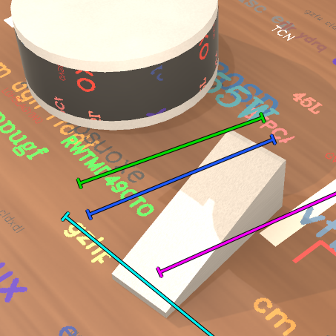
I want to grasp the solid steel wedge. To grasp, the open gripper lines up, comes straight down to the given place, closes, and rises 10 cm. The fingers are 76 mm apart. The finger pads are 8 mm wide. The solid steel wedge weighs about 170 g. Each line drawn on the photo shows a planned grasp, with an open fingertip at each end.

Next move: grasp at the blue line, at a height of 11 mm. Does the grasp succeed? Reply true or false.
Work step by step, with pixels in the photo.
Open fingertips: (89, 214) and (273, 139)
Way in: clear.
The fingers overlap it by 13 mm from their tips.
They meet a corner or a slope.
That's too steep for friction to hold.
Answer: false
